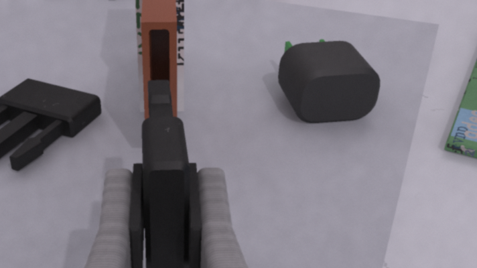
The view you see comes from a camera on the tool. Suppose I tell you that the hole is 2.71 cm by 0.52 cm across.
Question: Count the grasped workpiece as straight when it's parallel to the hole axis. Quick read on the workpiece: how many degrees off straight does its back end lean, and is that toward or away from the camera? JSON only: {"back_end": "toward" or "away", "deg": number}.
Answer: {"back_end": "toward", "deg": 3.3}
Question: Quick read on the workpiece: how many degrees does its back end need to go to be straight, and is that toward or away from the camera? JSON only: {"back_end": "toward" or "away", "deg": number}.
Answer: {"back_end": "away", "deg": 3.3}
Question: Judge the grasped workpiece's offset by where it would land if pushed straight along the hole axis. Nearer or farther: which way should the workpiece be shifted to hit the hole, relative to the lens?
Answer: Farther
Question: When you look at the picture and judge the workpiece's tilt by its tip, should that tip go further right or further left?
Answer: The tip should go further right.
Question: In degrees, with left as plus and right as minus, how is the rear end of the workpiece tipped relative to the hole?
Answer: -2.1°
